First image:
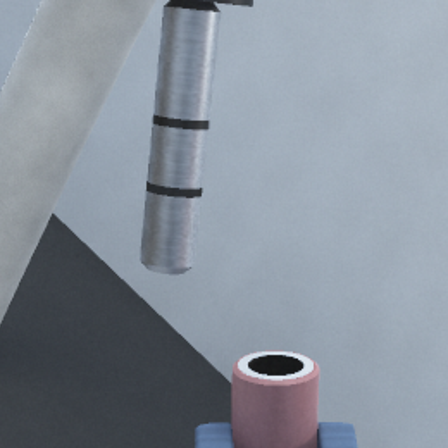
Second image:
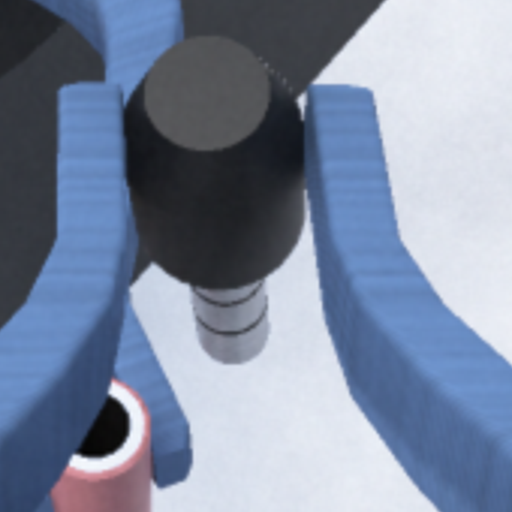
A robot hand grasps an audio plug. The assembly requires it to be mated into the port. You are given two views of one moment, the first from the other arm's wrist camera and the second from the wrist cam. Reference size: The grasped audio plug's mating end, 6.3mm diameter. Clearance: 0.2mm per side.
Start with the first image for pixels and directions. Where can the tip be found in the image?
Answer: (166, 270)
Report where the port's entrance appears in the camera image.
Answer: (275, 365)
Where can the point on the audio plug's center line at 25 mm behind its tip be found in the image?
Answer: (188, 47)
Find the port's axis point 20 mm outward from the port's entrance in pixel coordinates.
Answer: (279, 200)
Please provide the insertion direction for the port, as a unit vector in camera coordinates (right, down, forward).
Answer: [0.01, 0.91, 0.42]
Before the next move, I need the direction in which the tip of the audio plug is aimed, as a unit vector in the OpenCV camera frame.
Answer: [-0.11, 0.95, 0.31]
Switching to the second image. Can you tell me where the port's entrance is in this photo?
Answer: (94, 425)
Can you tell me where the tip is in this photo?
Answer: (233, 333)
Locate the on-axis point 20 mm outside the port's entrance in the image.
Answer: (88, 325)
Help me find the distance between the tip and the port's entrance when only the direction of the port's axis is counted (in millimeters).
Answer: 11.6 mm
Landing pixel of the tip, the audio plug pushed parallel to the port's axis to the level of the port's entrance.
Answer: (229, 390)
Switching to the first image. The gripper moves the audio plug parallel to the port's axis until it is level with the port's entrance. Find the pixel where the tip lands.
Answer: (167, 362)
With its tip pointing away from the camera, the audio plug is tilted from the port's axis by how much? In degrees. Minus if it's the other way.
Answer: -7
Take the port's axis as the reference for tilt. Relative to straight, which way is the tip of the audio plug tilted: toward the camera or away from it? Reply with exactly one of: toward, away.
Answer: toward
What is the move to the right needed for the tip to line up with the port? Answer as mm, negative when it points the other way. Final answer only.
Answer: 12.9
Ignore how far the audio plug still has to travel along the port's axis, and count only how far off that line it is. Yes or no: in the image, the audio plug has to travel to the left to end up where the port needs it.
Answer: No
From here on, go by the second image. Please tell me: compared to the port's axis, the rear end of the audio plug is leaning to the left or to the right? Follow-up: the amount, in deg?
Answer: Left, 4°
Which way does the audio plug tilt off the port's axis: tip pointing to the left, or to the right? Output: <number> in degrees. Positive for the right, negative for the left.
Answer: 4
